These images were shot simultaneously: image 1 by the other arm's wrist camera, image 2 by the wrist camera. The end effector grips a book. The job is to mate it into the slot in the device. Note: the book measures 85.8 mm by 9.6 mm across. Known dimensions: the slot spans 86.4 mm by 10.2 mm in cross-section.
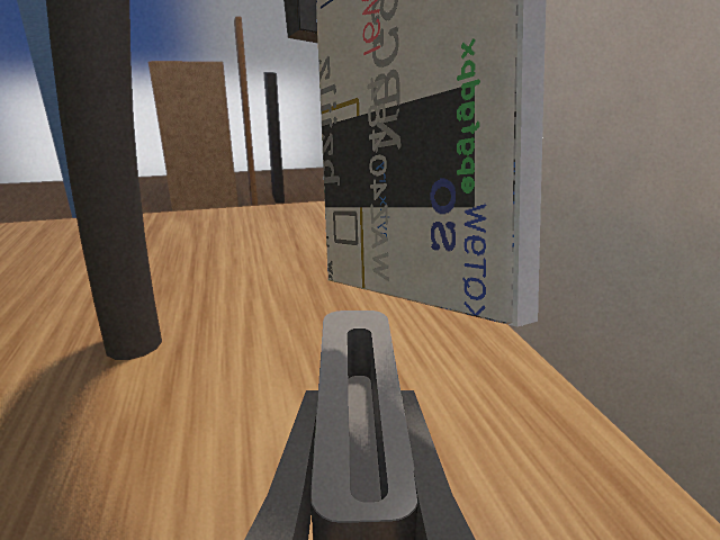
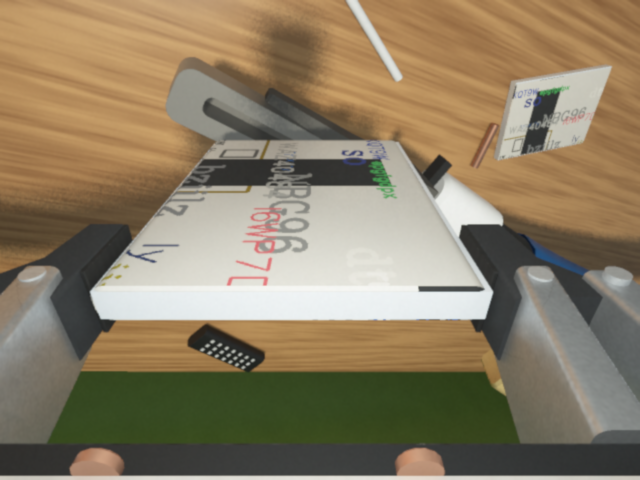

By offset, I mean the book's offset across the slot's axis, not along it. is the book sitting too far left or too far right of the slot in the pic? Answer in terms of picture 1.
too far right
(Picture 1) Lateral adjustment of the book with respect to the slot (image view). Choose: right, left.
Left
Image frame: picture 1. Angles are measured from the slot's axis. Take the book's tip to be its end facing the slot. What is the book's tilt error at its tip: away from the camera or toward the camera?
The tip is off by 15° toward the camera.
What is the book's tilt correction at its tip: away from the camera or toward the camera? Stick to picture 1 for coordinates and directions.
The tip needs 15° away from the camera.
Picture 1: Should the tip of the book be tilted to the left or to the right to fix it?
The tip should be tilted to the left.
